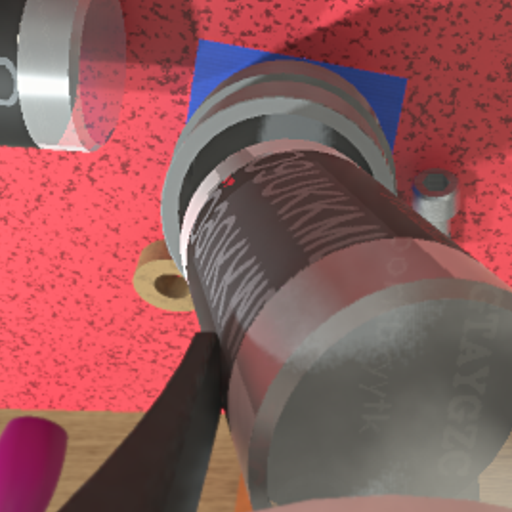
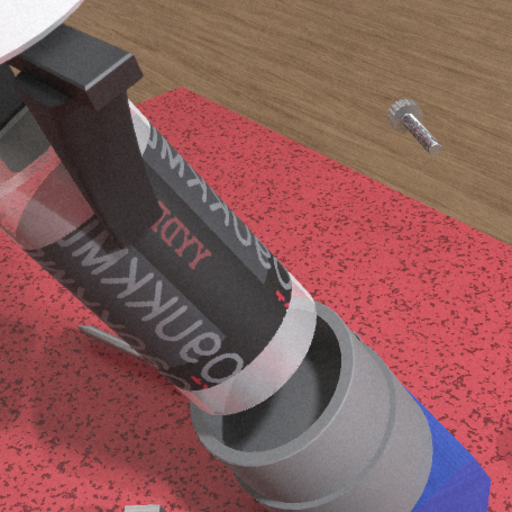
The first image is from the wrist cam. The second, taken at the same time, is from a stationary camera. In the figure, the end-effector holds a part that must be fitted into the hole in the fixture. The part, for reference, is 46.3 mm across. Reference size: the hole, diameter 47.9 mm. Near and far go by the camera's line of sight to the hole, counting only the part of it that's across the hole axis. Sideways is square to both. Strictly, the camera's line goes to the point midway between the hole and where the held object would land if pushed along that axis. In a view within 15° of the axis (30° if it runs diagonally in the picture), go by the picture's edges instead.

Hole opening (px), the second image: (268, 376)
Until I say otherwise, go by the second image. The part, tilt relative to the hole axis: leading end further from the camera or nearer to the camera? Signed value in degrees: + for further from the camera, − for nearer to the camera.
-13
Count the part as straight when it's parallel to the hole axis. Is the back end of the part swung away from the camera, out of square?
Yes
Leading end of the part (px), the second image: (255, 350)
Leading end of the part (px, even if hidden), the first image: (284, 237)
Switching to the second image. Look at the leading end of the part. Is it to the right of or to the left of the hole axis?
Right
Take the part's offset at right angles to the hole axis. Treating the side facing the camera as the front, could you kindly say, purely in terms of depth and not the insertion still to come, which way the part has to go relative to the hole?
Toward the front
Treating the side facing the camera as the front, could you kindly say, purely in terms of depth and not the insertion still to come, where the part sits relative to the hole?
Behind it
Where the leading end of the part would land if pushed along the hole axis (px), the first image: (285, 224)
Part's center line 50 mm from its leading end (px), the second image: (146, 243)
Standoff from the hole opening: 10.6 mm
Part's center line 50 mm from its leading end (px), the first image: (340, 321)
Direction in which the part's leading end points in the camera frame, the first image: [-0.29, -0.23, 0.93]
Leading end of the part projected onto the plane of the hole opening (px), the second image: (272, 368)
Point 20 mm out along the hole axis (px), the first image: (277, 239)
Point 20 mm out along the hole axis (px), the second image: (236, 343)
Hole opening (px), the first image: (280, 213)
